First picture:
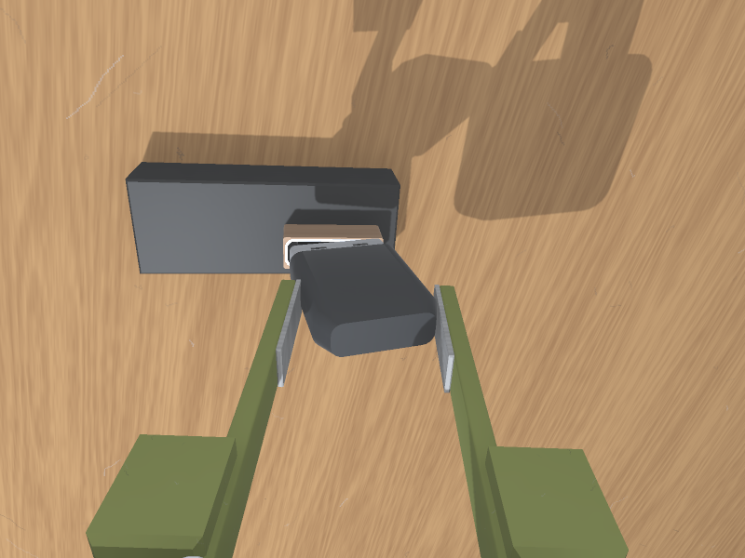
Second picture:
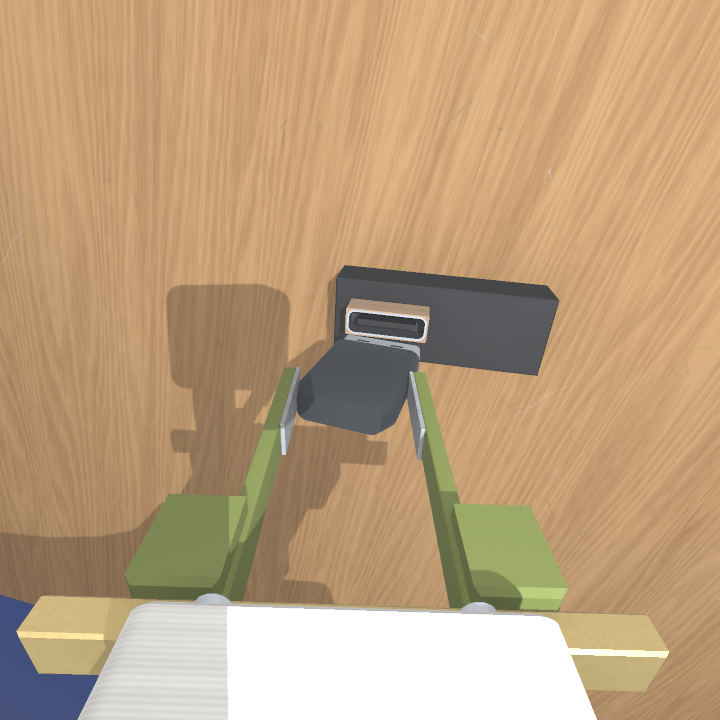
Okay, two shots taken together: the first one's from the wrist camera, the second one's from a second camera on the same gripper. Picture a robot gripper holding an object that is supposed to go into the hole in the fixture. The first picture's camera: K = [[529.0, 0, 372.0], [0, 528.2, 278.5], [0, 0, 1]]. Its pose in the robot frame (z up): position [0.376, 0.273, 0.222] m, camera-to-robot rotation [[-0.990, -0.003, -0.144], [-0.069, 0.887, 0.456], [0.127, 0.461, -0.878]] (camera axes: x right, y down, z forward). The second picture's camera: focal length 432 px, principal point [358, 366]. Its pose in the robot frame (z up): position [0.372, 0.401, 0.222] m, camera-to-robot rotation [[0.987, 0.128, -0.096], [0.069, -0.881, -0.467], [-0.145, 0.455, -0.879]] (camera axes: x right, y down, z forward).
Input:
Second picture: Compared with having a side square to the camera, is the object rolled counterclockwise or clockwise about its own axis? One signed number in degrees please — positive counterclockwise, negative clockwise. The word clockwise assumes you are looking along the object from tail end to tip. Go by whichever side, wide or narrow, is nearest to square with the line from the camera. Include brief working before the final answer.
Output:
Across its tip, its midline runs from [345, 342] to [419, 355]
Square to the camera, that would run from [349, 327] to [413, 370]
So it's rolled about 27° counterclockwise
=> 27
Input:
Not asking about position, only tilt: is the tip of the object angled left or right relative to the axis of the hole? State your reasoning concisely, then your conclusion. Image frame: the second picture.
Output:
Tip at [381, 349]
30 mm back along its center line: [354, 389]
If it were straight, that would be at [371, 392]
The difference has a component of 17.5 px left
At about 3.43 px/mm, that's 17.5 / 3.43 = 5.1 mm
Its tail end leans asin(5.1 / 30) = 10° that way, so its tip points right
=> Right
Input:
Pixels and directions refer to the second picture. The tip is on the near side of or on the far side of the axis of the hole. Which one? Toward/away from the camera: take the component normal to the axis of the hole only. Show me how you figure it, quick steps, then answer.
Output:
The second picture: tip at [381, 349], hole at [386, 325]
The first picture: tip at [336, 252], hole at [333, 253]
Let g be the gap along the axis, d the offset away from the second picture's camera, and s the offset to the right in the second picture
s ≈ 0.4 mm
In the second picture it looks 8.4 mm out along the axis: 0.38 g + 0.93 d = 8.4
In the first picture it looks 0.0 mm out along the axis: 0.42 g - 0.87 d - 0.25 s = 0.0
Solving: g = 10.3 mm, d = 4.8 mm
=> Far side
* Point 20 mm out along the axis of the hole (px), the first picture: [337, 284]
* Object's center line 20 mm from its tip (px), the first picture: [355, 284]
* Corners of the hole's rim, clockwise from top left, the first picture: [287, 241], [379, 241], [377, 265], [287, 265]
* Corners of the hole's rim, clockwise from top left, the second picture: [349, 311], [425, 319], [422, 339], [348, 331]
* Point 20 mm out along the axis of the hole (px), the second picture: [380, 348]
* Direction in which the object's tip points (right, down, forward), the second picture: [0.31, -0.43, 0.85]
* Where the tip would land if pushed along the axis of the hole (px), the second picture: [384, 337]
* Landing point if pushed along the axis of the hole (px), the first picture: [334, 238]
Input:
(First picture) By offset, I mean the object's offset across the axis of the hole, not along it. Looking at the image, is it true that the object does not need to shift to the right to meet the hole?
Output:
Yes
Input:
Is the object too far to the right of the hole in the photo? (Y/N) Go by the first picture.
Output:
Y
